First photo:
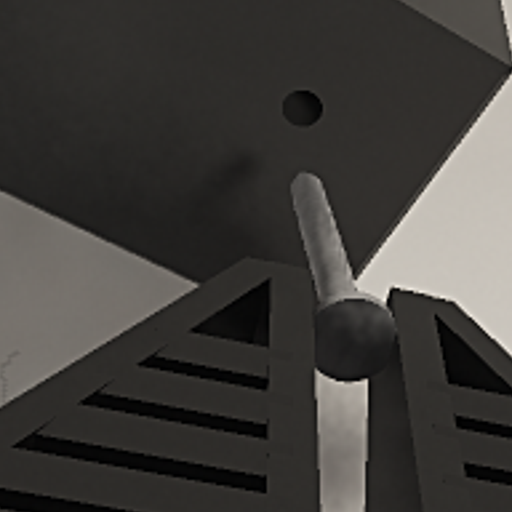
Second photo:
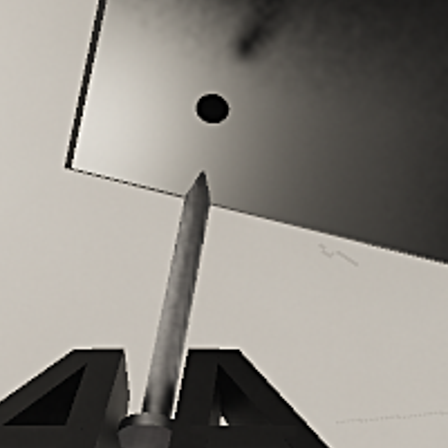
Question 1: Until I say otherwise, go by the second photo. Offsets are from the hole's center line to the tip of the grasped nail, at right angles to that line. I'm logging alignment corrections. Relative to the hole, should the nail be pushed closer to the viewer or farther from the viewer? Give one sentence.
It should be pushed closer to the viewer.

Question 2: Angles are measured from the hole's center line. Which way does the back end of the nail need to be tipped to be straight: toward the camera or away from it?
The back end needs to be tipped toward the camera.

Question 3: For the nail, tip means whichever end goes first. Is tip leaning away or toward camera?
toward

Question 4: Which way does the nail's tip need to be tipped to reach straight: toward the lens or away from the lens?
Away from the lens, by 14°.
